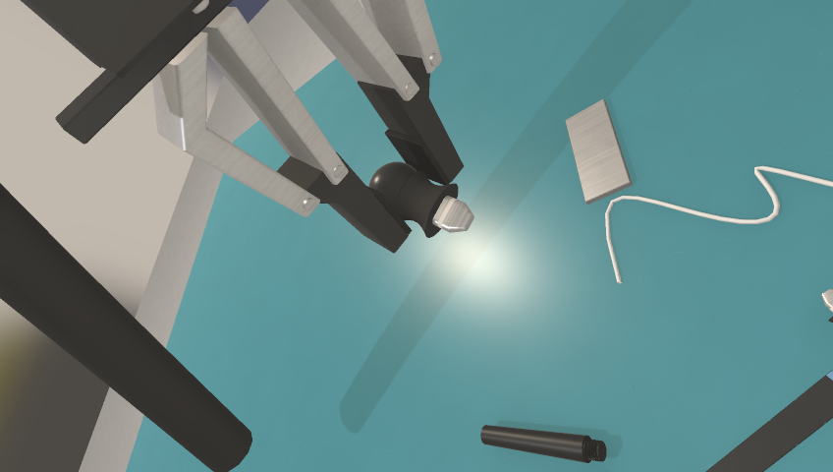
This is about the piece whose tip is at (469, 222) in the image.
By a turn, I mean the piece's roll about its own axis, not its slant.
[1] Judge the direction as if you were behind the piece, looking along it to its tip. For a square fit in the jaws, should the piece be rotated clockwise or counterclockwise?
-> Counterclockwise

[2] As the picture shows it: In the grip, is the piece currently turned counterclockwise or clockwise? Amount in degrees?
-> Counterclockwise, 14.4°
